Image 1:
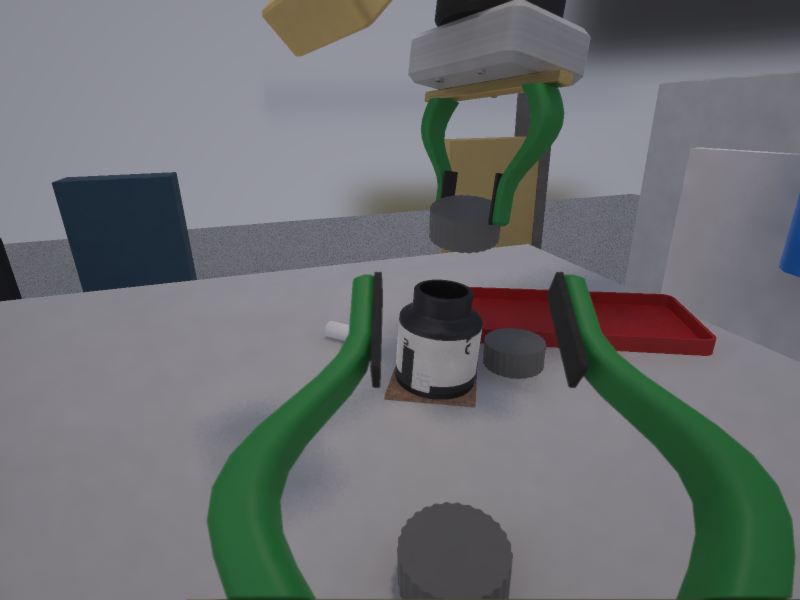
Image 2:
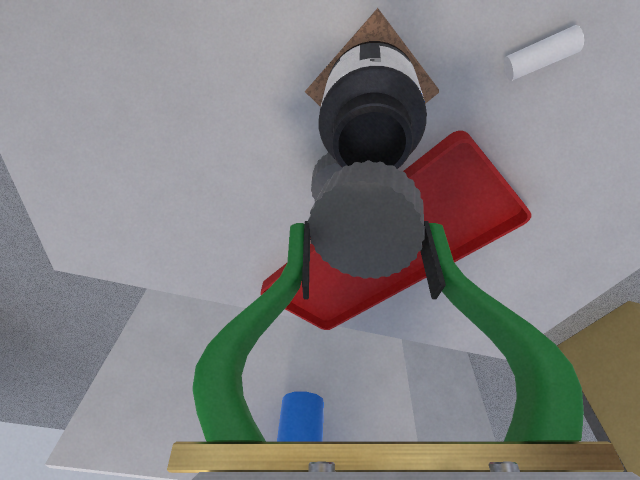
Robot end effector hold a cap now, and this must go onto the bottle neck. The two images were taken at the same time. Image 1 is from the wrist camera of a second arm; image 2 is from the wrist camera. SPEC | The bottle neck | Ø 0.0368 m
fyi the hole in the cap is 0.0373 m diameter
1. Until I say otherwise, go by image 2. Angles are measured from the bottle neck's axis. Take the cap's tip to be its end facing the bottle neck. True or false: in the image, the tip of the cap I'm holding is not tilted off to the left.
True

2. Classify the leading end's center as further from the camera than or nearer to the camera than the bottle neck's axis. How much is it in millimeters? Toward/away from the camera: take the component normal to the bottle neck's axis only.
further, 11 mm

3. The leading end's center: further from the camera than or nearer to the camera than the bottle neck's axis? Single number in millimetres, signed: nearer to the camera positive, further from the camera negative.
-11

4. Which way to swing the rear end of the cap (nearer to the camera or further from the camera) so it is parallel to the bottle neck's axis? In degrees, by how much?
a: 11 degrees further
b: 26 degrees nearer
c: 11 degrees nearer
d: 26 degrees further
a

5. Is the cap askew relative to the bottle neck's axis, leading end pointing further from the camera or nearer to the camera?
further

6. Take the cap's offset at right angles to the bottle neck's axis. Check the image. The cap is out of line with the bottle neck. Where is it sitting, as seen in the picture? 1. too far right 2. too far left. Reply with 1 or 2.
2

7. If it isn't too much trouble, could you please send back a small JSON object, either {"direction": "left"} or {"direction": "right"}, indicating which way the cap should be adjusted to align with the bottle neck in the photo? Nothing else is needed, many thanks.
{"direction": "right"}
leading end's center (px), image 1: (463, 236)
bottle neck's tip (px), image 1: (443, 289)
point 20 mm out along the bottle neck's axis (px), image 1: (447, 258)
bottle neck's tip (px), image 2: (371, 145)
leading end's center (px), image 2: (369, 210)
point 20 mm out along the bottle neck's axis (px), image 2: (372, 169)
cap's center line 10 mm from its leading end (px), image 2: (366, 223)
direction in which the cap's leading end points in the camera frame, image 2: [0.24, -0.57, 0.79]
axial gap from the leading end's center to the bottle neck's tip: 33 mm
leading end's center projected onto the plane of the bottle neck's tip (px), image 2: (368, 166)
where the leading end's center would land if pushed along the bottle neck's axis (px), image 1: (457, 286)

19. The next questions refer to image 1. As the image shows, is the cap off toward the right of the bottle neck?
Yes

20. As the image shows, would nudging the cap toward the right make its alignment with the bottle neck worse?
Yes

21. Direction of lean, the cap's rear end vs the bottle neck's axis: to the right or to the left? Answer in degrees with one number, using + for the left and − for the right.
2
